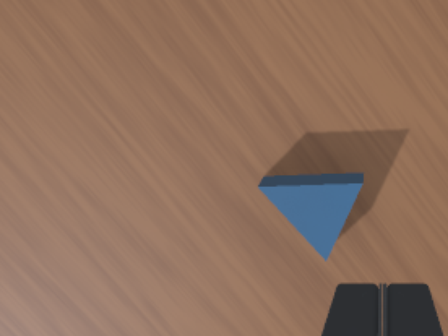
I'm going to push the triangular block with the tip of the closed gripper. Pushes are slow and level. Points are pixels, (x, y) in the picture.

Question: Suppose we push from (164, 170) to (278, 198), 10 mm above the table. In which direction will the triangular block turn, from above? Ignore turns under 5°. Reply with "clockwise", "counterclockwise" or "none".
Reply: clockwise
